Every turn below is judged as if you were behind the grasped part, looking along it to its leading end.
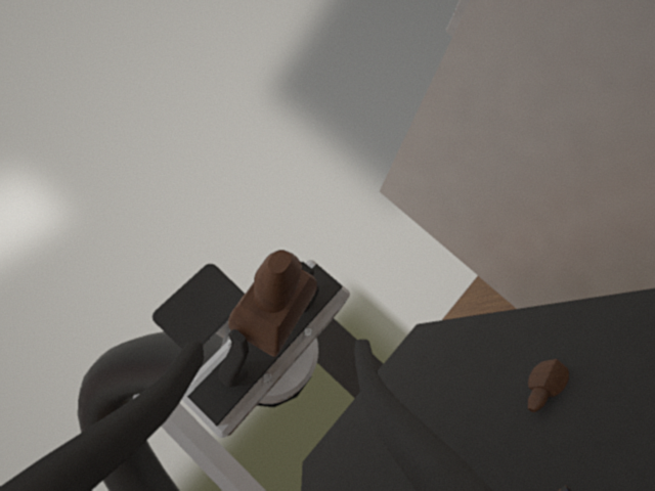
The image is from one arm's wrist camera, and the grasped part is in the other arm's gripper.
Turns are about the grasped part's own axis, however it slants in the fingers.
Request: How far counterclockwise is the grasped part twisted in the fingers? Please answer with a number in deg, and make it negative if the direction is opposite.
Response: -11.6
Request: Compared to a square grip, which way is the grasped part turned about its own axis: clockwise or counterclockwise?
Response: Clockwise
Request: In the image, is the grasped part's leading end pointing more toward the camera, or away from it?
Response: Toward
